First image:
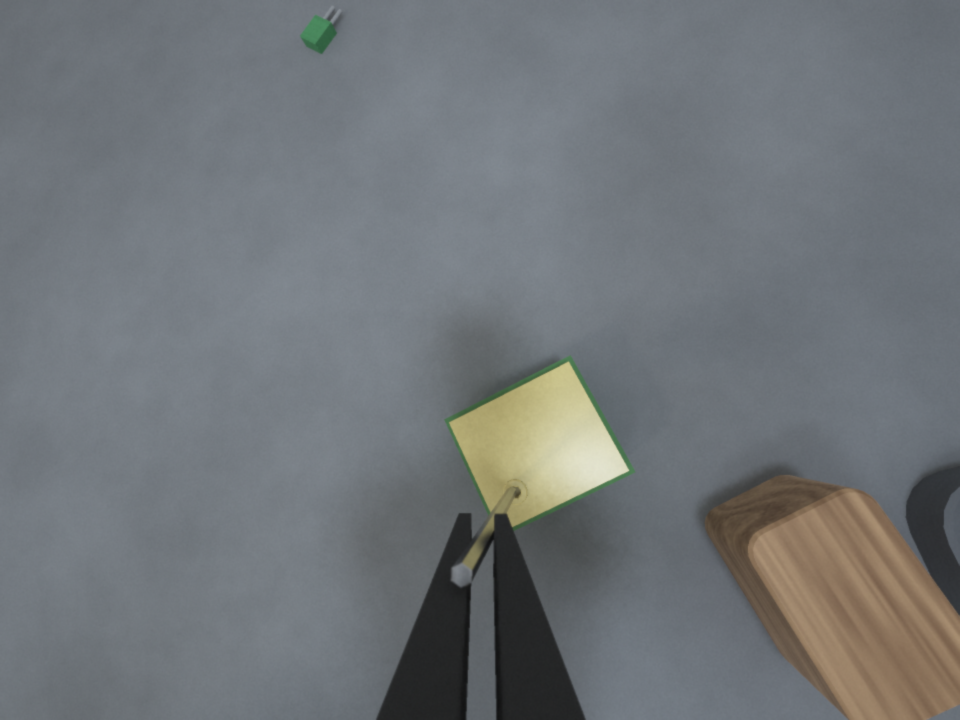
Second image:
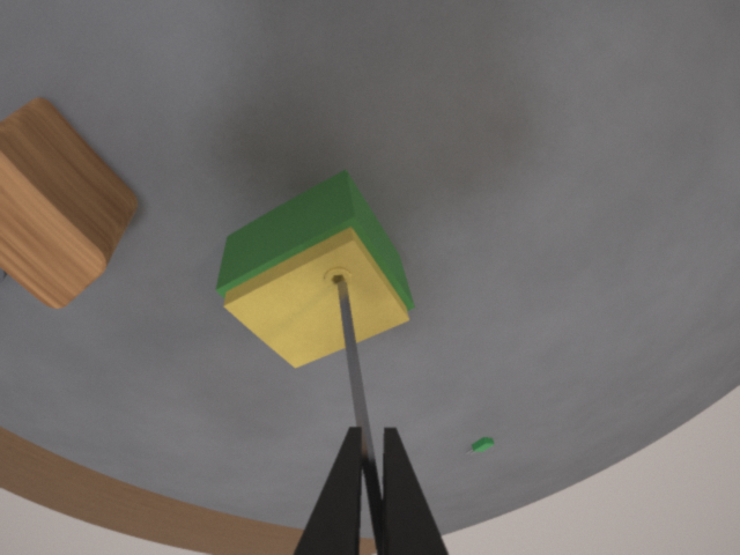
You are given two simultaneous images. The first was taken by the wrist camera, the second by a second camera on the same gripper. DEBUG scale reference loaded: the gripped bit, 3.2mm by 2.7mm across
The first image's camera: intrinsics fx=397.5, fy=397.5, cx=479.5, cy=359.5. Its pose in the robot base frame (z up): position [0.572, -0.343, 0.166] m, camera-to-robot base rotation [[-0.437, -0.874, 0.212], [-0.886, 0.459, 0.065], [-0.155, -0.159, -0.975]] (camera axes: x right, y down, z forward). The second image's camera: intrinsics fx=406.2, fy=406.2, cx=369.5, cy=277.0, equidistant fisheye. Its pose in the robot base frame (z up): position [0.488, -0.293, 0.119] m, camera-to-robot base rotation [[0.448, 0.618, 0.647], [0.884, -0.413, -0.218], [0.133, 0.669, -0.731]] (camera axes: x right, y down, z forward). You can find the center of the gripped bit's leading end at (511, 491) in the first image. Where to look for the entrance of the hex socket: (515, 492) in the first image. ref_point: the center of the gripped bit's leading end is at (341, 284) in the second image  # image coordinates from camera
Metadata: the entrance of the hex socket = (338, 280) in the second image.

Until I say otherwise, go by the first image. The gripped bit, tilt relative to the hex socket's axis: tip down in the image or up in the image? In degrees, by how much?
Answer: Down, 1 degree

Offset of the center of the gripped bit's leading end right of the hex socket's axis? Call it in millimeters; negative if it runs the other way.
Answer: -0.9

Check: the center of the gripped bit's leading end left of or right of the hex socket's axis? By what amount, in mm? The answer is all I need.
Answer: Left, 0.9 mm

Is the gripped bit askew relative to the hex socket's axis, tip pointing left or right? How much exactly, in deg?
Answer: Right, 1 degree

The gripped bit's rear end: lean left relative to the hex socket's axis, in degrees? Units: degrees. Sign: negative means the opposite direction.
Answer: +1
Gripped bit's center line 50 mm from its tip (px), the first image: (488, 531)
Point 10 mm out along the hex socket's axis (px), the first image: (512, 498)
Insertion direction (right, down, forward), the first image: [0.15, 0.16, 0.98]
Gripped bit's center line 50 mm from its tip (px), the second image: (367, 454)
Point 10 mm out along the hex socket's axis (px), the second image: (341, 305)
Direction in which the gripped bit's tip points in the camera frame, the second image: [-0.15, -0.68, 0.72]
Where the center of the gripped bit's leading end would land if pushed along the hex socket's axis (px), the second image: (341, 281)
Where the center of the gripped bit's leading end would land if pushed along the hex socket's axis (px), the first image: (512, 490)
